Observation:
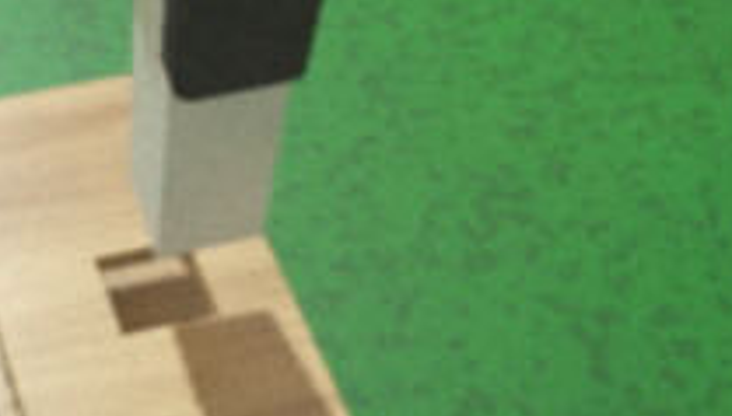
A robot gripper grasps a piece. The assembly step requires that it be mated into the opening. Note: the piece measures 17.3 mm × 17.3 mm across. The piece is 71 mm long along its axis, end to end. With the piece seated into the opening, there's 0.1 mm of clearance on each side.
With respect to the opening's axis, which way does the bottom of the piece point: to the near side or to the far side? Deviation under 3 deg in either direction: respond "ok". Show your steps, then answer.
If it were straight, the piece would be seen about 42° from end-on
It's seen about 36° from end-on
Its top leans 42 - 36 = 6° to the near side, so its bottom points to the far side
So: Far side
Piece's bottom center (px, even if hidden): (194, 208)
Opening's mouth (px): (155, 285)
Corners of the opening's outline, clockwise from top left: (92, 258), (187, 237), (220, 314), (122, 336)
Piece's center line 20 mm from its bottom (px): (202, 128)
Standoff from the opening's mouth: 18.8 mm
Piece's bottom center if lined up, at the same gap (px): (163, 213)
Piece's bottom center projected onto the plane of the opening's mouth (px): (184, 280)
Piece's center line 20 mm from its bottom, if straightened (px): (206, 119)
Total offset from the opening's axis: 5.2 mm
